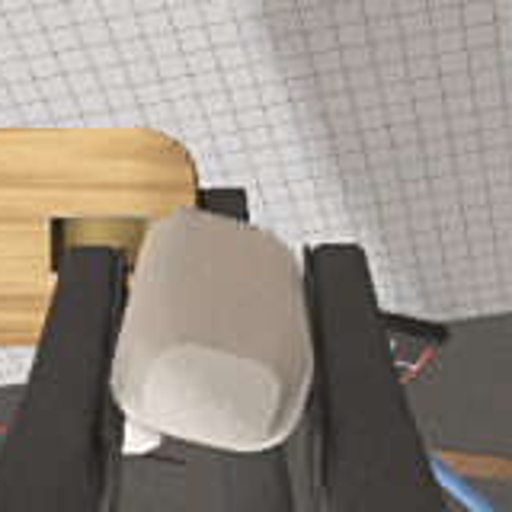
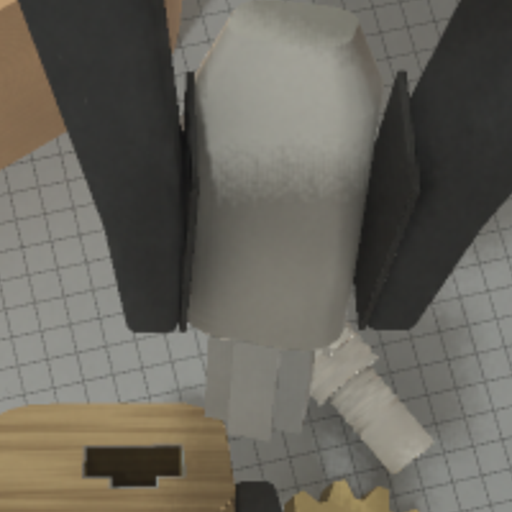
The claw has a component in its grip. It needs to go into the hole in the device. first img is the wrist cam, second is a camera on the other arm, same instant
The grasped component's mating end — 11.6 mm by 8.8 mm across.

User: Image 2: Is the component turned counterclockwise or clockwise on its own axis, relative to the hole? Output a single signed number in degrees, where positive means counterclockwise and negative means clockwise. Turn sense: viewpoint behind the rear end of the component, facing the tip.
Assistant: -16
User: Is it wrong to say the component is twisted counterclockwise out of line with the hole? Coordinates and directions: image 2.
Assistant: Yes
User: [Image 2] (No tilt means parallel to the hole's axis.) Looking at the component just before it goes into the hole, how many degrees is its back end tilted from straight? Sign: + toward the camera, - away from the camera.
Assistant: +13°
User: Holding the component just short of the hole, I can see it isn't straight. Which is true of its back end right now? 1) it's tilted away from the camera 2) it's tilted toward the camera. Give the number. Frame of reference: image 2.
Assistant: 2
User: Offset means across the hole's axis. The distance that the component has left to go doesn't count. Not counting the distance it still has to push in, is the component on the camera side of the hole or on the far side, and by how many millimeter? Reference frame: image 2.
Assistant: On the far side, 1.8 mm.
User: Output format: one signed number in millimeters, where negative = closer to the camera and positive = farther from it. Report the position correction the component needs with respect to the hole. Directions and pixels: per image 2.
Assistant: -1.8
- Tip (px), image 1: (218, 242)
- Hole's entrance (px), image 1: (98, 245)
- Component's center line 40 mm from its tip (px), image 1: (212, 362)
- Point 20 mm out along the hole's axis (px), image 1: (80, 256)
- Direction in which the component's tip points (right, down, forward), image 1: [-0.02, -0.26, 0.97]
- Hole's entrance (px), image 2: (133, 461)
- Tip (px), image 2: (257, 408)
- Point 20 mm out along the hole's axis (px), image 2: (132, 313)
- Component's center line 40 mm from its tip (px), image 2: (285, 106)
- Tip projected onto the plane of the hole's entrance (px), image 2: (254, 456)
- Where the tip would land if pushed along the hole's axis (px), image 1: (218, 238)
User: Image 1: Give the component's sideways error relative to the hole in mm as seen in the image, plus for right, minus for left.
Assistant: +14.9 mm
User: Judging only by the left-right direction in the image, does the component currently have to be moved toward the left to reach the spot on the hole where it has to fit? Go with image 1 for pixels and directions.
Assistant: Yes
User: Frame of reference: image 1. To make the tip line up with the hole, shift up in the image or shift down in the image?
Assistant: Down
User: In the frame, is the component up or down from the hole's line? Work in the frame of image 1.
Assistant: It's up from the line in the frame.
